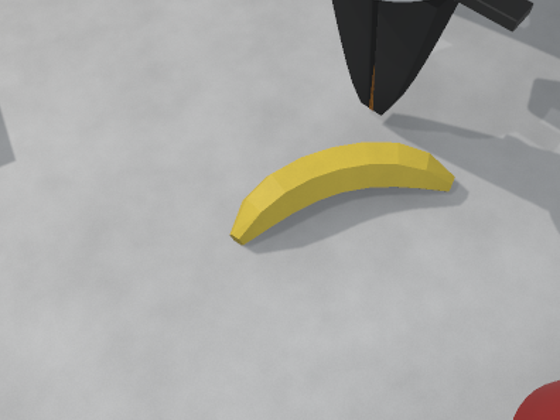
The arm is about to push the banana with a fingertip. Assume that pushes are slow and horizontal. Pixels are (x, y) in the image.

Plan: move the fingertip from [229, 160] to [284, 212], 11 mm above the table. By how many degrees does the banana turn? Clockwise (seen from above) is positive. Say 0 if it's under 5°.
-23
